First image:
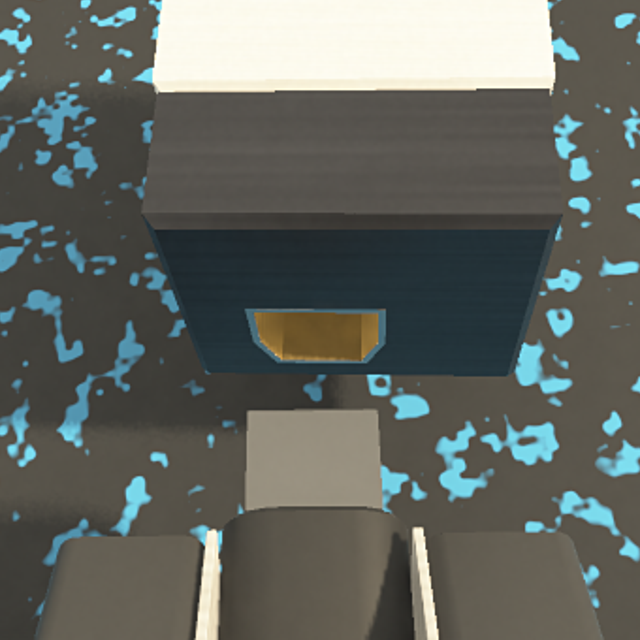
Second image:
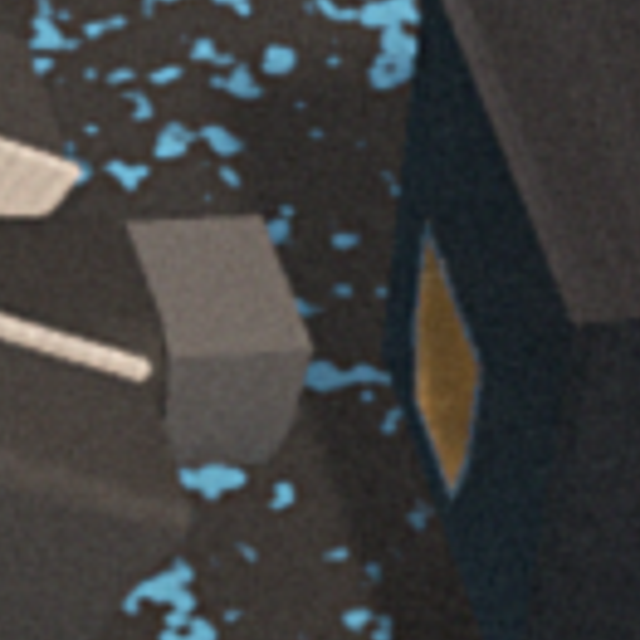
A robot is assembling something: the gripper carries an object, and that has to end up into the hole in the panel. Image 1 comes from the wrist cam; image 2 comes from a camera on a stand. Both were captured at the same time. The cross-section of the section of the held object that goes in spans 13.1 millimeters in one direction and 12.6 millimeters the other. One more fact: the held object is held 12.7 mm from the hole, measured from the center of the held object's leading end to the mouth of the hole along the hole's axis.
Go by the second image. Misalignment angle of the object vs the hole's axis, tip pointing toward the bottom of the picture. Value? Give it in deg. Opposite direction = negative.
3.0

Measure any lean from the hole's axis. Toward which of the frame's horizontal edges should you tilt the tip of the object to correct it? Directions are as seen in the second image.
Toward the top edge

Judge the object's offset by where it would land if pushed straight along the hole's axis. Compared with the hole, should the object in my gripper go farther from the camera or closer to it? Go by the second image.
It should go farther from the camera.

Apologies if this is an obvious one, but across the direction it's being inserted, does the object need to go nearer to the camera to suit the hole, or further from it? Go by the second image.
further

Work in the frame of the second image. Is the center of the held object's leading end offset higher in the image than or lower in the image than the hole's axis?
higher

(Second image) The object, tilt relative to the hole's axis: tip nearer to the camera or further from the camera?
further

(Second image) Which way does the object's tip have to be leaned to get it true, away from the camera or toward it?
Toward
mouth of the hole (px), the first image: x=318, y=337
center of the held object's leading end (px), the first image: x=312, y=437
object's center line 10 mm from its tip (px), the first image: x=314, y=534
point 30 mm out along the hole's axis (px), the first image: x=310, y=626
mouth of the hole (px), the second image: x=443, y=373
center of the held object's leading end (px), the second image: x=270, y=350
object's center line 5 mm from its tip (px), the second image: x=200, y=354
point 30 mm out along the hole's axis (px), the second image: x=19, y=425
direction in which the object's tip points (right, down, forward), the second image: [0.93, -0.11, 0.35]
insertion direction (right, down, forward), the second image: [0.96, -0.15, 0.22]
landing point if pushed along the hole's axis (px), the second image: x=449, y=328
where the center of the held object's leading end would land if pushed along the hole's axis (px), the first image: x=316, y=322
